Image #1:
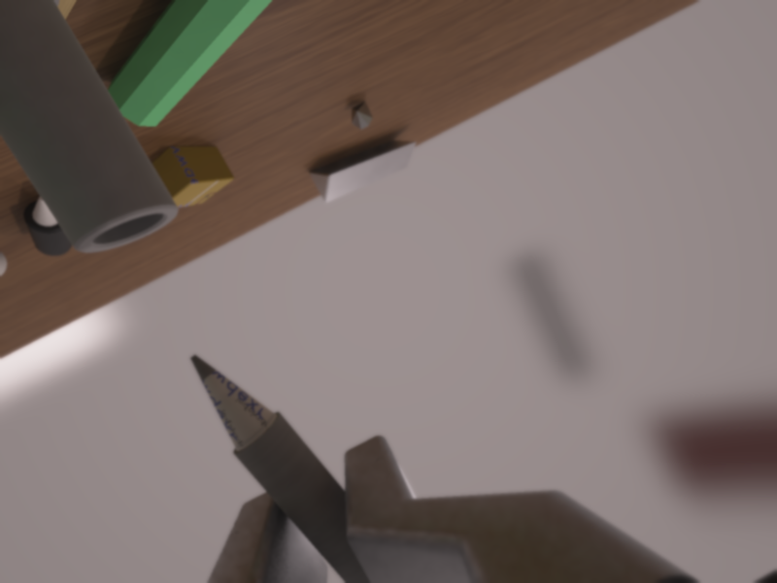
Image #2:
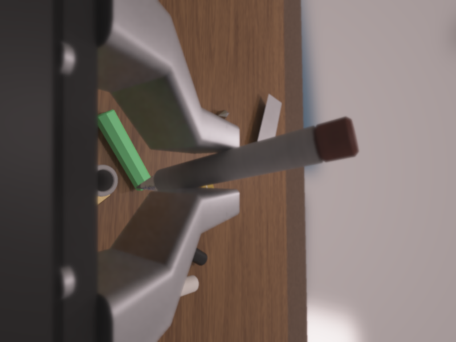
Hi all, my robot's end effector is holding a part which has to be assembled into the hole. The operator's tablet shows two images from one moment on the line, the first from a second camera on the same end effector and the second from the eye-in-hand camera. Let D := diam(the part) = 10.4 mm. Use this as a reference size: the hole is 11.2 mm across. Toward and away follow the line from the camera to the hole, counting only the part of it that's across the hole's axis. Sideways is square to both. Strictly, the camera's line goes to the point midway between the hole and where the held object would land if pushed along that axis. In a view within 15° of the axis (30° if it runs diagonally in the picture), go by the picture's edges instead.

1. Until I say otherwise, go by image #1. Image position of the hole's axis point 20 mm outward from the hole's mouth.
(196, 334)
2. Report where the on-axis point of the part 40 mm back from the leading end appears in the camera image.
(328, 516)
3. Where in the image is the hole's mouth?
(131, 230)
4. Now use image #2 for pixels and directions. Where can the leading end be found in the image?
(137, 187)
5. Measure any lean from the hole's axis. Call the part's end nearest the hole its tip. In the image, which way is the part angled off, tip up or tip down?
Tip down
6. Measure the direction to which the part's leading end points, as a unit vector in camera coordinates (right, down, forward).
[-0.82, 0.19, 0.55]
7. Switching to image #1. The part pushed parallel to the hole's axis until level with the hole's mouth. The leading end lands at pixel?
(120, 241)
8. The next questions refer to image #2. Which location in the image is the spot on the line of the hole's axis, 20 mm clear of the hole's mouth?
(127, 179)
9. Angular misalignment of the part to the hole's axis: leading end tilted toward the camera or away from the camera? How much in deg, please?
Away, 1 degree
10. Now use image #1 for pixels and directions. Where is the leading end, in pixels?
(192, 356)
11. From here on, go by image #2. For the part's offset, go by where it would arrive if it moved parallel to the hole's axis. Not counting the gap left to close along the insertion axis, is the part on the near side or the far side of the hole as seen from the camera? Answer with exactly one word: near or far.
far
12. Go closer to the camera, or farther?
Closer.
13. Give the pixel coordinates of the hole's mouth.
(103, 180)
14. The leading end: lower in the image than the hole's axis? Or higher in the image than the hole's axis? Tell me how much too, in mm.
Lower, 3.5 mm
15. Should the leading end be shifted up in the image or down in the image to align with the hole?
Up
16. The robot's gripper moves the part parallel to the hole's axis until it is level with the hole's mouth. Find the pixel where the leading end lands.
(108, 187)
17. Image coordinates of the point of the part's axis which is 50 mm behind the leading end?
(226, 166)
